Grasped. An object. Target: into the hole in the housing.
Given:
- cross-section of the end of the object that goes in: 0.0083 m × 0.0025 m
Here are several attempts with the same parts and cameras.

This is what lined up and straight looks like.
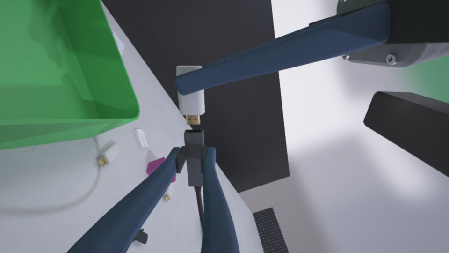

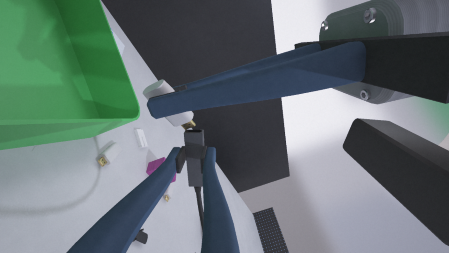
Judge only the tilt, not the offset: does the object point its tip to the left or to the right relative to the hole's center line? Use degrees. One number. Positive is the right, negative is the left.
30

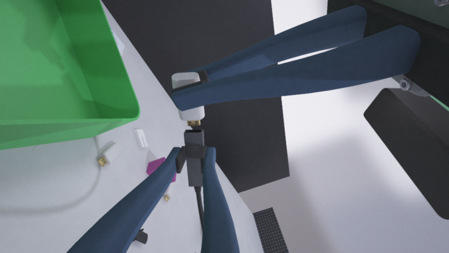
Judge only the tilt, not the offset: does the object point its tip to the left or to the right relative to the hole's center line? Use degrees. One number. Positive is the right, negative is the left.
4

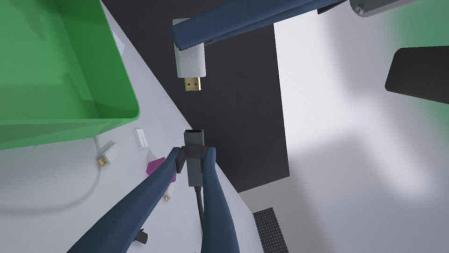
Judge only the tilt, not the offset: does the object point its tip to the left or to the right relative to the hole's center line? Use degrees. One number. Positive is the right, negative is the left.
1

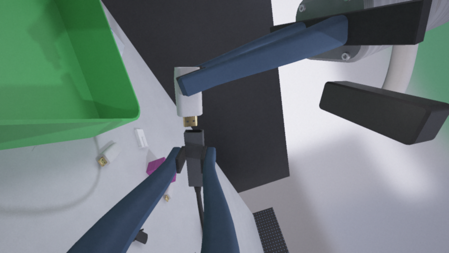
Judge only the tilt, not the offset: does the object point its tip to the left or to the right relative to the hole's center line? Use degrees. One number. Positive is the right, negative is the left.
-1
